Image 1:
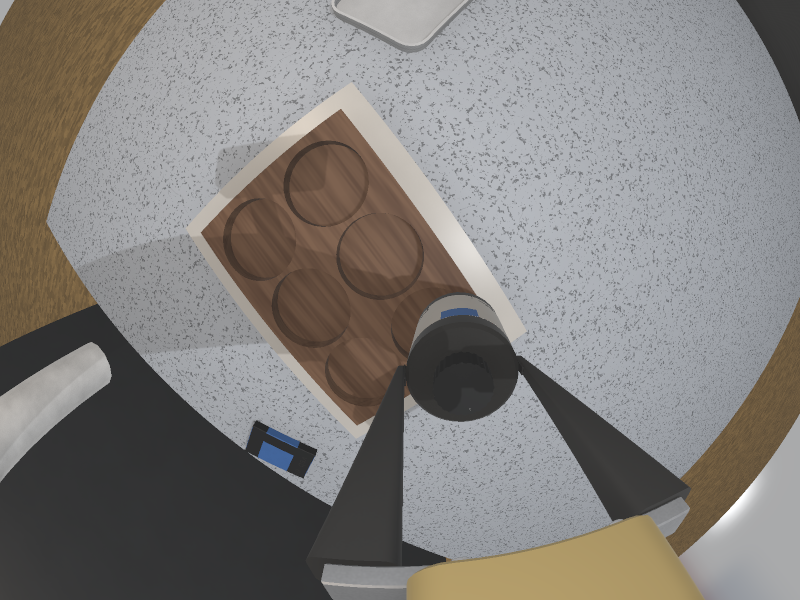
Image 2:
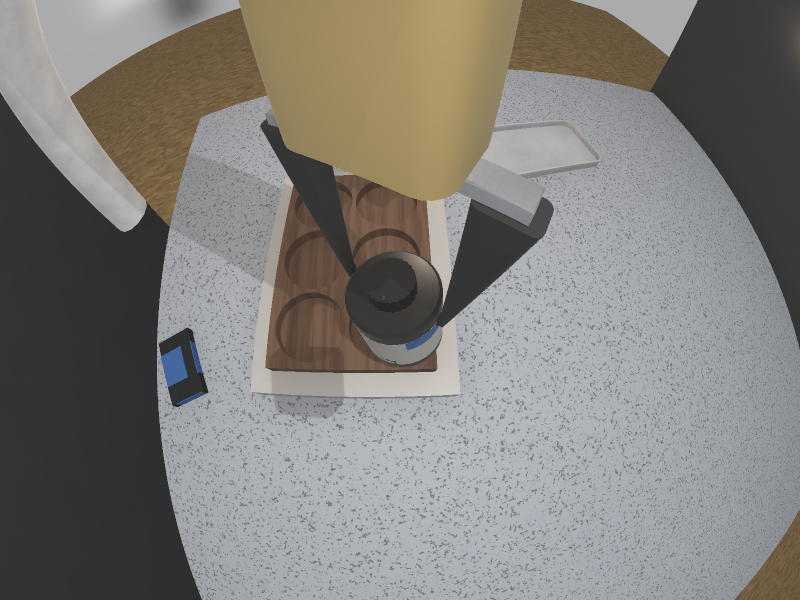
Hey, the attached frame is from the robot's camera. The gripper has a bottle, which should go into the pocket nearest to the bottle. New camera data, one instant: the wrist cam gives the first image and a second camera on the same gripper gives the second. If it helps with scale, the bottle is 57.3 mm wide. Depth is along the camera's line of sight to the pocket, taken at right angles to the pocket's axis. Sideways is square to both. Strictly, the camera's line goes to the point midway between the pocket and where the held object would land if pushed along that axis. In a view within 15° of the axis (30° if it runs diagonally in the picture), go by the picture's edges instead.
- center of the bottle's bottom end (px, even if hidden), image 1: [458, 332]
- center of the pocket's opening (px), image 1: [432, 328]
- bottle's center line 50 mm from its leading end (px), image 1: [461, 364]
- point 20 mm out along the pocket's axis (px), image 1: [435, 338]
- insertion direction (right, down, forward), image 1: [-0.02, -0.24, 0.97]
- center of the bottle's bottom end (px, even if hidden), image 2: [404, 330]
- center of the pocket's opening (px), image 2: [386, 325]
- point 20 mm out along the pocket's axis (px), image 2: [384, 318]
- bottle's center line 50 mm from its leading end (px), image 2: [395, 301]
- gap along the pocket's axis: 13 mm
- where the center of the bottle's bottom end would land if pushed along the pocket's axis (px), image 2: [404, 335]
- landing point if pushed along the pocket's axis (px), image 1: [455, 325]
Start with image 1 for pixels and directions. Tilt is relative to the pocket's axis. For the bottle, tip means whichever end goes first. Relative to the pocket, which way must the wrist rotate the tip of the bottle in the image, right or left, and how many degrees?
Left, 7.8 degrees
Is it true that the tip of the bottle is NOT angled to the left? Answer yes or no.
yes
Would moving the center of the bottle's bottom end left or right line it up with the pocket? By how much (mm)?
left, 16 mm
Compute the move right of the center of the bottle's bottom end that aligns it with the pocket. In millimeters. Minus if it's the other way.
-16
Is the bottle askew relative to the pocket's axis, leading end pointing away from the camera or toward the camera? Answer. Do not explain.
away
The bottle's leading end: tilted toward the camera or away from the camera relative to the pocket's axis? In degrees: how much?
away, 3.6°
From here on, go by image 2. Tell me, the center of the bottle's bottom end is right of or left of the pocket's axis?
right
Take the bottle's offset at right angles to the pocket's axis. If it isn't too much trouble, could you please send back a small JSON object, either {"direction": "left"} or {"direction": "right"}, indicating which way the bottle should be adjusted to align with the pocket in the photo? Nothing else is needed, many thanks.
{"direction": "left"}
